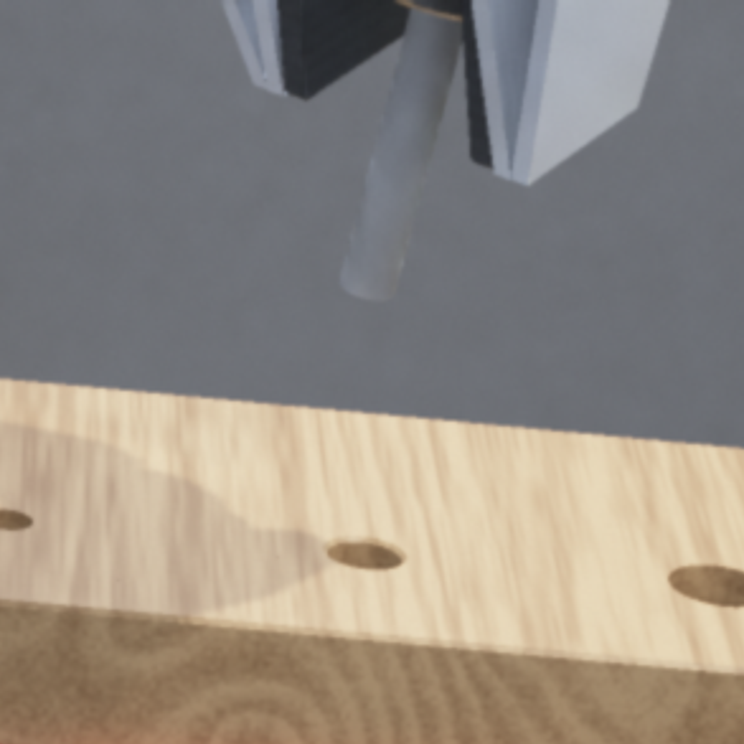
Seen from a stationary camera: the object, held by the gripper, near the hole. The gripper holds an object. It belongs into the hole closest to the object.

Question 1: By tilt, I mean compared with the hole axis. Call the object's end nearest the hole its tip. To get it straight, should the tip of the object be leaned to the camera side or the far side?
Lean it 5° to the camera side.
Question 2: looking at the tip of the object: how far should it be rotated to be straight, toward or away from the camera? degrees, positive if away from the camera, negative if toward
-5°
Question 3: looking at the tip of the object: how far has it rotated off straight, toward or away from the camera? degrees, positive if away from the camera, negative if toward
+5°
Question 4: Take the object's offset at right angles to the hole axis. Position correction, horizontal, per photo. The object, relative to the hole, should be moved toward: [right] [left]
Right
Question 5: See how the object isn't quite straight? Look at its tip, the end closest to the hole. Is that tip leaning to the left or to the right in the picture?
Left
